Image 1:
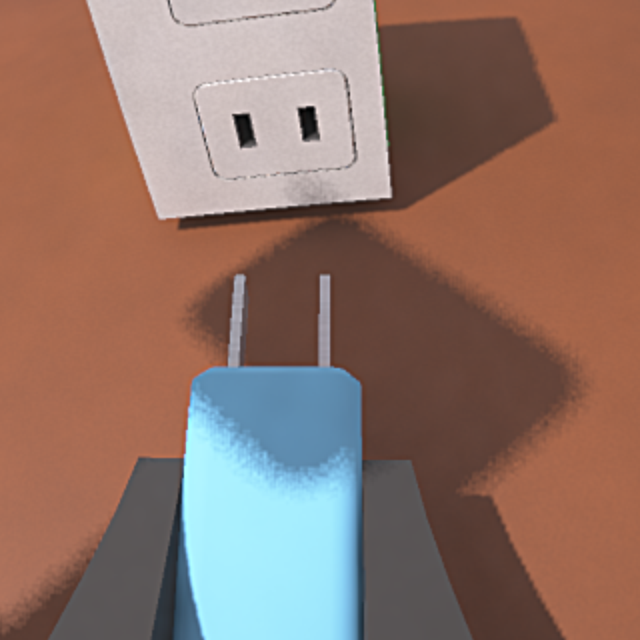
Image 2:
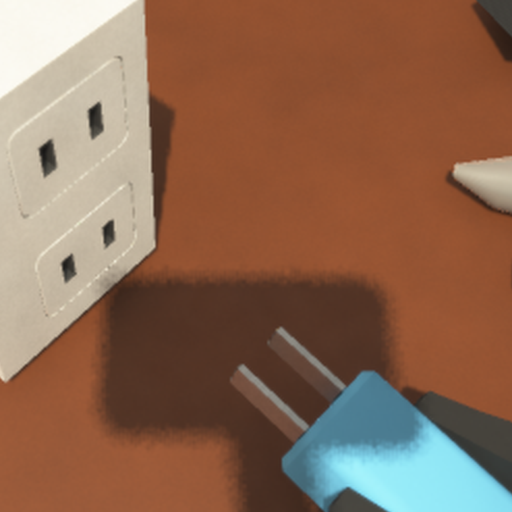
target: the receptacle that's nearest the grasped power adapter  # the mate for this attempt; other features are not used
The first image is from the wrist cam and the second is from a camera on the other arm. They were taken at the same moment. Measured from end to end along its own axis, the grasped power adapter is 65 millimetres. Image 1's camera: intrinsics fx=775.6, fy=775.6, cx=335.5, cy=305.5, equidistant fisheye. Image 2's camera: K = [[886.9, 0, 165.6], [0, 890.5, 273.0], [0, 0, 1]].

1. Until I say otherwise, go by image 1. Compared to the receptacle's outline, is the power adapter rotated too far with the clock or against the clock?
with

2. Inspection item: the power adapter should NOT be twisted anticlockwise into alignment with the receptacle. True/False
False
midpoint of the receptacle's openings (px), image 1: (276,127)
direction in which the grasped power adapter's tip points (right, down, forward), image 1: [0.00, -0.86, 0.52]
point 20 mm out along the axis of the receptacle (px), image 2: (155,301)
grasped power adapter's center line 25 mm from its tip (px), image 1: (277,439)
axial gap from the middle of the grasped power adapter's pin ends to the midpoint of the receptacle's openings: 44 mm

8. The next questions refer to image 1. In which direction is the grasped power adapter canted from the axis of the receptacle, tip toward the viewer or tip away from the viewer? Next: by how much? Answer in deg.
11 degrees toward

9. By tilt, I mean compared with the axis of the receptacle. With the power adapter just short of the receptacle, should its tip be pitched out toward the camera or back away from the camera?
Back away from the camera
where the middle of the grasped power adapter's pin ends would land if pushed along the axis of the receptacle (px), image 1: (294,121)
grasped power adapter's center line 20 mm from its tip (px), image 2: (328,421)
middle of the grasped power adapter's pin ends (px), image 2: (254,353)

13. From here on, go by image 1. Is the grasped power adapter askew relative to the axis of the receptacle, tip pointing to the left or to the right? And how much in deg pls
1 degree left
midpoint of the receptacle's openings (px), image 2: (89,251)

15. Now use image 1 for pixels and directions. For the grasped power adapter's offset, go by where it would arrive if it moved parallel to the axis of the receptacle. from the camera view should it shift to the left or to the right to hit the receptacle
to the left

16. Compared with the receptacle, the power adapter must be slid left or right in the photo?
Left

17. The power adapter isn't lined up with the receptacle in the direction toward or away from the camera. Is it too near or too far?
Too near

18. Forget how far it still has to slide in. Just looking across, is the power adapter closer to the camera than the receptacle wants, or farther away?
closer
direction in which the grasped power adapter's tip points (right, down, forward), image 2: [-0.72, -0.66, 0.23]
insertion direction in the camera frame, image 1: [0.00, -0.74, 0.68]
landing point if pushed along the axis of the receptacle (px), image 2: (100,238)
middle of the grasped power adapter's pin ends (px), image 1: (283,284)

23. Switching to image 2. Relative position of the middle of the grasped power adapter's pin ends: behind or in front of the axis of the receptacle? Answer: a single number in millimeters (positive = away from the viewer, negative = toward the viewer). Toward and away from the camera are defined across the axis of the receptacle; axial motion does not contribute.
1

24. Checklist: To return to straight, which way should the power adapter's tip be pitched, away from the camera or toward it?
The tip should be pitched 10° away from the camera.

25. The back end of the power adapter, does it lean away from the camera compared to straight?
Yes
